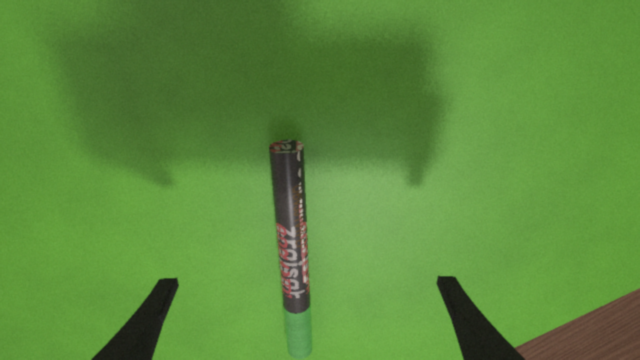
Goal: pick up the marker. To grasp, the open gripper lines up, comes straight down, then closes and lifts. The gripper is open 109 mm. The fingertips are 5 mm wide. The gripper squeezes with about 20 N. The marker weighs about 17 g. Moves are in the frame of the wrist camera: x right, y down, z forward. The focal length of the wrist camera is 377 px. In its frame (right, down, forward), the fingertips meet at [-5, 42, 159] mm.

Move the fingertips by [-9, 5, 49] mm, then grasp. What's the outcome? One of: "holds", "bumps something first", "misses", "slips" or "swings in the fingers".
holds

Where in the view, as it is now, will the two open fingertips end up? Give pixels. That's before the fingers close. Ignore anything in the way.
[195, 265] and [393, 264]

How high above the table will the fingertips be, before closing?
8 mm

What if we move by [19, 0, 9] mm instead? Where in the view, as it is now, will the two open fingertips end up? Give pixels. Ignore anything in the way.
[229, 276] and [473, 274]
